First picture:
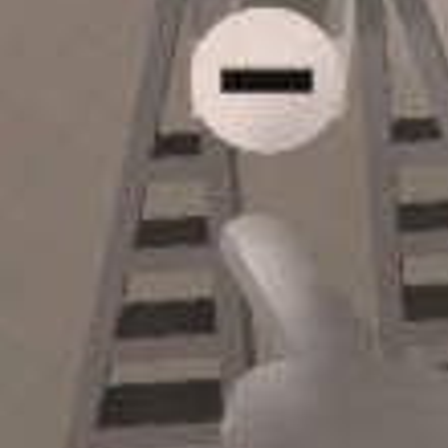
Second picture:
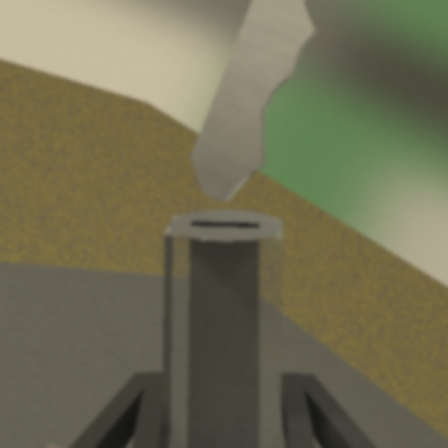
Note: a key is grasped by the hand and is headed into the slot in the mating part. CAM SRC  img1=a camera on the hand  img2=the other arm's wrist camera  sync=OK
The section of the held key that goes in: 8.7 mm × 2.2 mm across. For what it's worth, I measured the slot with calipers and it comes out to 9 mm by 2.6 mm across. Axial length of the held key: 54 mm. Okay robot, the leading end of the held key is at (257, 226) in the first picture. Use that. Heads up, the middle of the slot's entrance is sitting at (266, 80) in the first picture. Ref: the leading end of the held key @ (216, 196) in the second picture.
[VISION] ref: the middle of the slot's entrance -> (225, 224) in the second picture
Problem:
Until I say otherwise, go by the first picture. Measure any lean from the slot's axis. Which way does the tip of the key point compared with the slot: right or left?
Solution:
Left
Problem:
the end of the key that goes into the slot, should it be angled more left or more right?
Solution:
right
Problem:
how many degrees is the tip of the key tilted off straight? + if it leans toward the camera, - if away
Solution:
-7°
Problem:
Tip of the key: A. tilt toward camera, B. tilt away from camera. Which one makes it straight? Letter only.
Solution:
A
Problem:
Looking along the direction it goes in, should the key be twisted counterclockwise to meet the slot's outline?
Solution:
Yes.
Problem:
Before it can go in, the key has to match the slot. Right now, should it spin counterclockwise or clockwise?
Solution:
counterclockwise
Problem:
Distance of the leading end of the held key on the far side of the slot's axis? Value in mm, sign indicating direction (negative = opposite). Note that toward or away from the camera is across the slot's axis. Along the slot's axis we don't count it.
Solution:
+11.5
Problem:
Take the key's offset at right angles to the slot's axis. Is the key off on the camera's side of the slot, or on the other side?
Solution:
the other side
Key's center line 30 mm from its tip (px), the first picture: (360, 391)
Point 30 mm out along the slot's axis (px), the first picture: (229, 231)
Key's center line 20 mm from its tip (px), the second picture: (278, 36)
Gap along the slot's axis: 6.3 mm
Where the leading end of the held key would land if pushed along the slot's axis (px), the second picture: (215, 252)
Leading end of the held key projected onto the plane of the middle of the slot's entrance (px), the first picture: (263, 194)
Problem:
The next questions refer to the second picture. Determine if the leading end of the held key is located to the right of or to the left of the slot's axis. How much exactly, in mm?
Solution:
Left, 1.1 mm
